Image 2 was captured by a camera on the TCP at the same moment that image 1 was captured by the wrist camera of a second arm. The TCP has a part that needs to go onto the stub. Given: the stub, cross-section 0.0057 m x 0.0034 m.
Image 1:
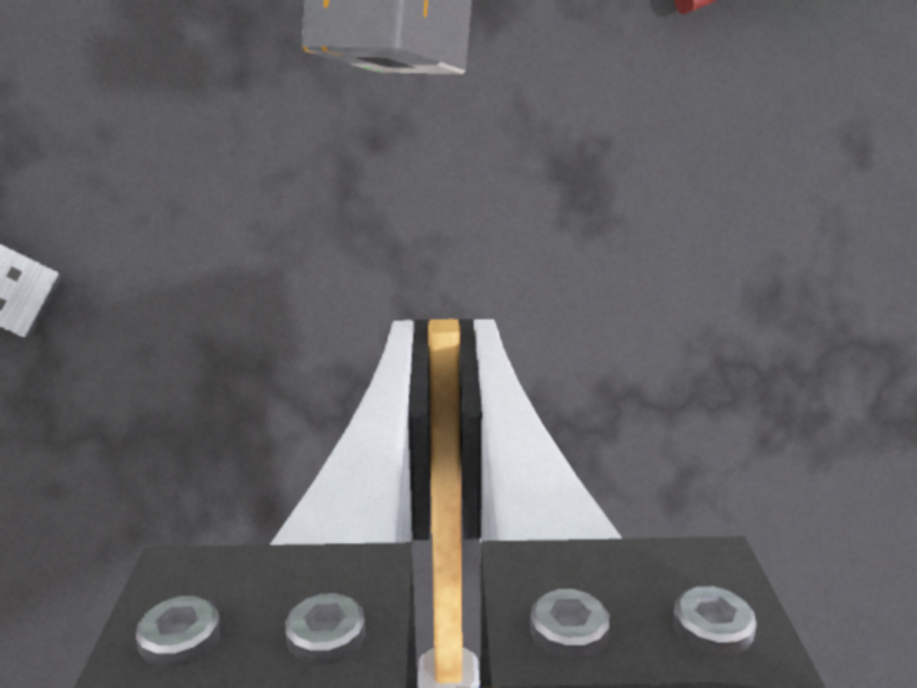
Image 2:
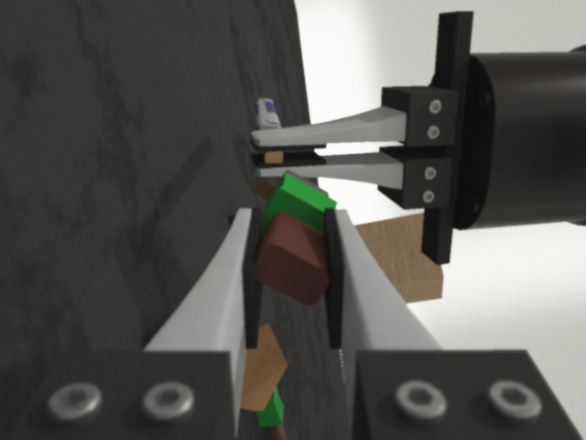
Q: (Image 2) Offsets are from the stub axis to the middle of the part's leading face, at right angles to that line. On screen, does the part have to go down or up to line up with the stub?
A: Up
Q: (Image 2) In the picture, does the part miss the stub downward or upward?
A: It misses downward in the picture.
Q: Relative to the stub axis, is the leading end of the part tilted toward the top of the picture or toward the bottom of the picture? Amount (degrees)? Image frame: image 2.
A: Down, 5.7°
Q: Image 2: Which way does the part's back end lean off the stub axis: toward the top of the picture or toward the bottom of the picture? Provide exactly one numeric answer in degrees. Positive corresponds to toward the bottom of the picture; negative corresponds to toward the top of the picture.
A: -5.7
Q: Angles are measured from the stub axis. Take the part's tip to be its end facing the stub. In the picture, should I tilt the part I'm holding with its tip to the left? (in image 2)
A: Yes
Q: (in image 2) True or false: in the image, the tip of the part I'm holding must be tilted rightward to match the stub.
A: False
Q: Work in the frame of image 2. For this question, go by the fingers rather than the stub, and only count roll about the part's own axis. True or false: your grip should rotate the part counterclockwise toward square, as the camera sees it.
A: True
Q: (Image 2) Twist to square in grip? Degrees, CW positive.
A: -29.3°
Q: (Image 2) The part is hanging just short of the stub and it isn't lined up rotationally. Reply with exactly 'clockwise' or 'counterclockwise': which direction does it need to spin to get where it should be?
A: counterclockwise
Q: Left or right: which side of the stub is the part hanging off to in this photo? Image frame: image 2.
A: right
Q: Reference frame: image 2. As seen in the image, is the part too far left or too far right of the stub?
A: Too far right
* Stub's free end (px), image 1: [443, 325]
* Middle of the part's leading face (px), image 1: [386, 62]
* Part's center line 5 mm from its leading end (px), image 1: [390, 8]
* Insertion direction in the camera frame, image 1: [0.01, 0.96, 0.29]
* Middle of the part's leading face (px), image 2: [298, 198]
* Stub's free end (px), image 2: [274, 157]
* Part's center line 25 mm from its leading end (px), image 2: [296, 218]
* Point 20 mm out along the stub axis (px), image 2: [276, 172]
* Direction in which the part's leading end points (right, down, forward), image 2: [0.03, -0.22, 0.97]
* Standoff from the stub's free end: 28.0 mm
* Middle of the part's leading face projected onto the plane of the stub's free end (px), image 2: [291, 173]
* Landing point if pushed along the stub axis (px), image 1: [395, 340]
